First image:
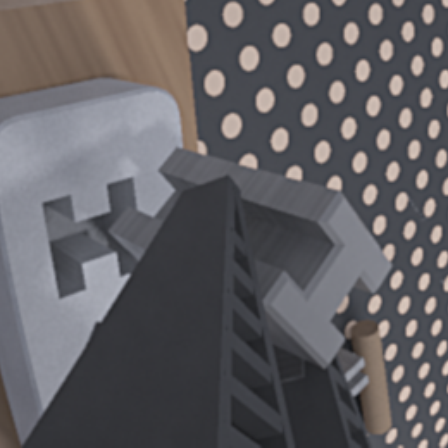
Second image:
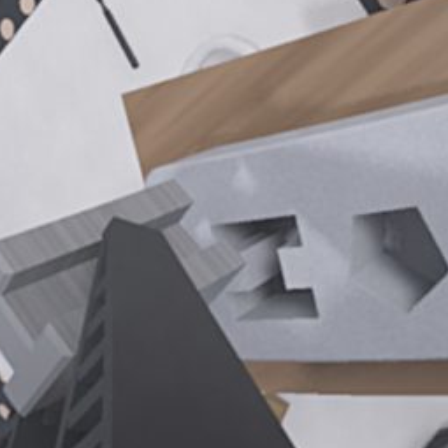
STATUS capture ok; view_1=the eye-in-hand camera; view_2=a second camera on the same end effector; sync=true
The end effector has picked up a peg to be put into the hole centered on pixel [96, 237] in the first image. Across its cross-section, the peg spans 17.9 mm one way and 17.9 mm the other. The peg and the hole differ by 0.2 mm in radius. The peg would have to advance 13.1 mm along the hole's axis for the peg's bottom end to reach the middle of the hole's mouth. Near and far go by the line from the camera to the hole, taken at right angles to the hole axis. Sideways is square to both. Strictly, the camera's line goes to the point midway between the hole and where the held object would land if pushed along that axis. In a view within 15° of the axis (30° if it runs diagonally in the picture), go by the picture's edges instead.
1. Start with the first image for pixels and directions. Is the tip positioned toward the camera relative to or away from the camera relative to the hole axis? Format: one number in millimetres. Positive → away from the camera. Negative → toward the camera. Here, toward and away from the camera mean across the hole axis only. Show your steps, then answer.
The first image: tip at [171, 220], hole at [96, 237]
The second image: tip at [185, 253], hole at [263, 270]
Let g be the gap along the axis, d the offset away from the first image's camera, and s the offset downward in the first image
s ≈ -8.5 mm
In the first image it looks 9.6 mm out along the axis: 0.56 g + 0.83 d + 0.05 s = 9.6
In the second image it looks 9.3 mm out along the axis: 0.63 g - 0.67 d - 0.38 s = 9.3
Solving: g = 13.1 mm, d = 3.2 mm
Answer: +3.2
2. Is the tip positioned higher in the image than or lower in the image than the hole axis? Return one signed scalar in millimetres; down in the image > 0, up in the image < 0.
-8.5
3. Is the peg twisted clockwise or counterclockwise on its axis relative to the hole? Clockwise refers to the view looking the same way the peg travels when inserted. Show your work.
Across its tip, its midline runs from [141, 258] to [200, 183]
Matched to the hole, that would run from [130, 234] to [209, 206]
So it's rolled about 35° counterclockwise
Answer: Counterclockwise
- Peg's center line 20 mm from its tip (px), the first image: [250, 252]
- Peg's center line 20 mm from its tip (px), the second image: [97, 294]
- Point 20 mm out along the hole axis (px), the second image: [191, 313]
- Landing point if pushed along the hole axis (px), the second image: [232, 229]
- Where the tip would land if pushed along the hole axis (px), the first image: [130, 202]
